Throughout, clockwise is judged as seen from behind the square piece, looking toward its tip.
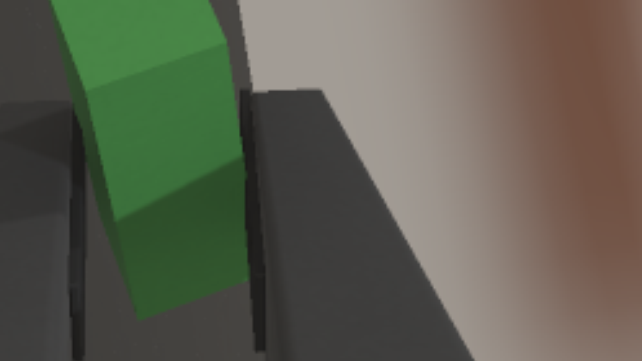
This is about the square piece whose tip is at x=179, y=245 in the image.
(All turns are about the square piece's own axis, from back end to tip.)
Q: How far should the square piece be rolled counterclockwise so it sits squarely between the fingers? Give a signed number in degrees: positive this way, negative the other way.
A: -17
